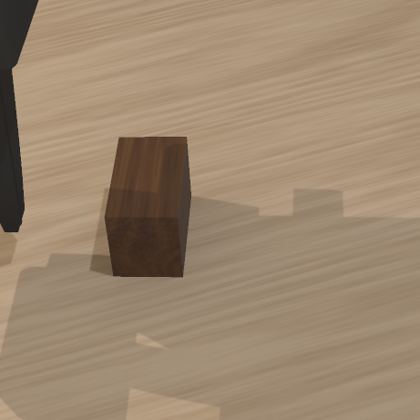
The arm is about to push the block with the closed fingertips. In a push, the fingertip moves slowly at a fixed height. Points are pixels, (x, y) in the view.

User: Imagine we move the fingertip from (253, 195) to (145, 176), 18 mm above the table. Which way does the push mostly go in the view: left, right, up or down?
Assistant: left

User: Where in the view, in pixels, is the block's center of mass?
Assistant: (150, 205)

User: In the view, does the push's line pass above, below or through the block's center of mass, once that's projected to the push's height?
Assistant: Above it

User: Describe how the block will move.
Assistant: It slides, and turns counterclockwise by about 25° (seen from above).
